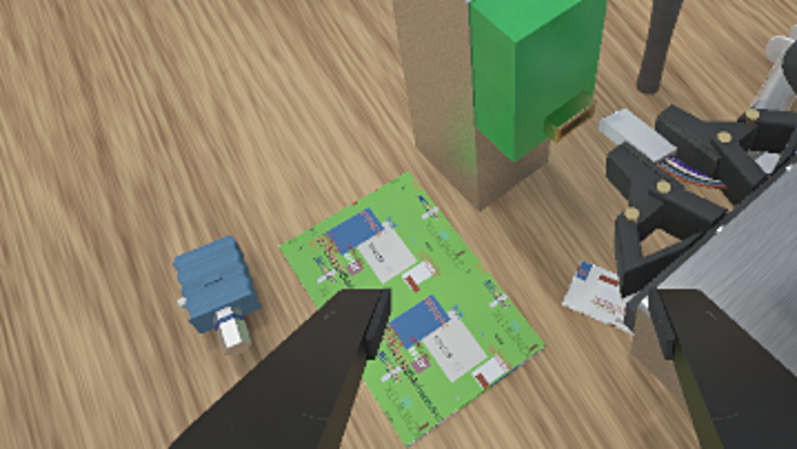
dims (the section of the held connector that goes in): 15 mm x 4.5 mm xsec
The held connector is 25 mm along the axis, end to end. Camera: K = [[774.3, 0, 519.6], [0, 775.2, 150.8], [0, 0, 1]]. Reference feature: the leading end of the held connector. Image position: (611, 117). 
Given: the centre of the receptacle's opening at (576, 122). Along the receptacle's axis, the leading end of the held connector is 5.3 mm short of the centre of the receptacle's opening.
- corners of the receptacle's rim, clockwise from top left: (560, 130), (592, 107), (591, 115), (560, 138)
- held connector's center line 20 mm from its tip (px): (653, 151)
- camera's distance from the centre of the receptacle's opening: 27.6 cm
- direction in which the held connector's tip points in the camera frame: [-0.69, -0.60, 0.40]
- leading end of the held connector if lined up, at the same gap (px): (586, 131)
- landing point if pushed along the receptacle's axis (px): (600, 109)

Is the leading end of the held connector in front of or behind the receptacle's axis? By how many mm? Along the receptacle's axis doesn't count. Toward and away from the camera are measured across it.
behind, 8.9 mm

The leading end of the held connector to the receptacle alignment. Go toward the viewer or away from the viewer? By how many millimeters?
toward, 8.9 mm

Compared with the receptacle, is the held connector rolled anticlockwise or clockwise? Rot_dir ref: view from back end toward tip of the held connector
clockwise

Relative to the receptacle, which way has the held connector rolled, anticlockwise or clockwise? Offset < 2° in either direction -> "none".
clockwise

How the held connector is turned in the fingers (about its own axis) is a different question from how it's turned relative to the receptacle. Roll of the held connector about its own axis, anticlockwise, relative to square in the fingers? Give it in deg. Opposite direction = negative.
-23

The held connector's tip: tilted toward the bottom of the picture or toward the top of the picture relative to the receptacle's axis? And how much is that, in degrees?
down, 2°

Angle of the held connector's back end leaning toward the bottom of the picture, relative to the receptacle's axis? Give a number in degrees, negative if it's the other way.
-2

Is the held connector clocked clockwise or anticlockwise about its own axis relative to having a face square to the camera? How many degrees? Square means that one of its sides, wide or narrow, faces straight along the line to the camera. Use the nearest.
anticlockwise, 34°
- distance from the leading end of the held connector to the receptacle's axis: 13.0 mm
